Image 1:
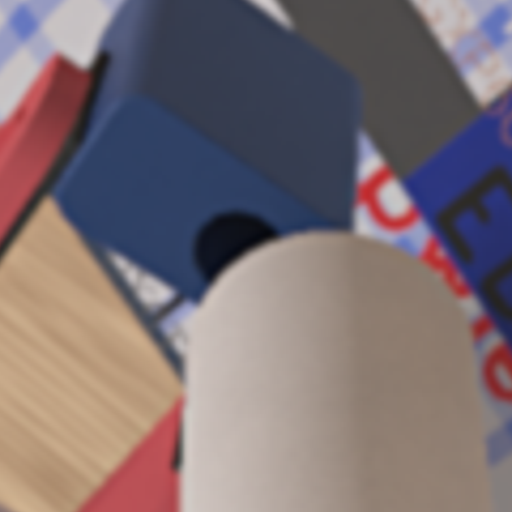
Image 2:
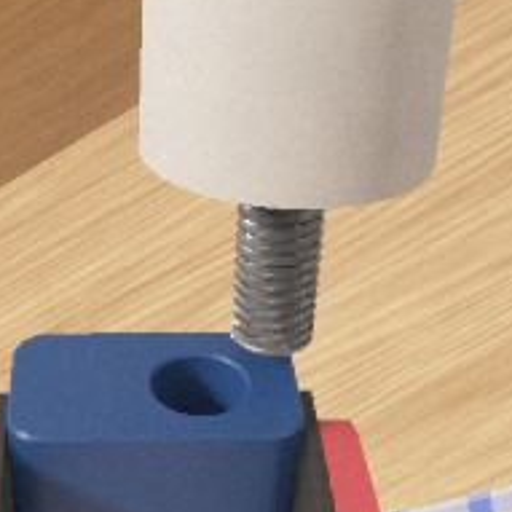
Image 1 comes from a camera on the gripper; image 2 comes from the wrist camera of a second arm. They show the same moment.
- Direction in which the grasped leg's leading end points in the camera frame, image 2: [-0.02, 0.85, 0.52]
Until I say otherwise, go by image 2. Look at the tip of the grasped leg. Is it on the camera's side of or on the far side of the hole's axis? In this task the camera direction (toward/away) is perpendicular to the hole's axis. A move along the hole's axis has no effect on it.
Far side
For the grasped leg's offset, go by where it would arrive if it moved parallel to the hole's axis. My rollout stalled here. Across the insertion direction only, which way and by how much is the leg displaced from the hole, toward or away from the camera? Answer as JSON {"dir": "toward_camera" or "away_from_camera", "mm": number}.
{"dir": "away_from_camera", "mm": 7}
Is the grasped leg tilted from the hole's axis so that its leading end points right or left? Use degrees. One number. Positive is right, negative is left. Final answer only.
+1.1
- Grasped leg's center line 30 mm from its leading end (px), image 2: (290, 91)
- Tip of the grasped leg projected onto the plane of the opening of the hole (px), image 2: (270, 351)
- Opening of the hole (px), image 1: (240, 255)
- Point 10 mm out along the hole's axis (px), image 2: (203, 312)
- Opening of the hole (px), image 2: (199, 382)
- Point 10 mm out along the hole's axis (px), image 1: (234, 300)
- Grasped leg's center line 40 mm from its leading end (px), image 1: (334, 447)
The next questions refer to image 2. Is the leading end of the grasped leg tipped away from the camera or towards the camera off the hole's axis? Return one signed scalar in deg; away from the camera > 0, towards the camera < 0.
-5.7
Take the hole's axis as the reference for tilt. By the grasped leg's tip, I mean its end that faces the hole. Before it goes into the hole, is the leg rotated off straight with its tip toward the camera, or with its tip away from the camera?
It's rotated with its tip toward the camera.
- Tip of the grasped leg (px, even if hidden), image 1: (328, 271)
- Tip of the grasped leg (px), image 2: (271, 336)
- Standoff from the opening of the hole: 2 mm
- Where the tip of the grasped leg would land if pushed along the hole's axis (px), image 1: (328, 261)
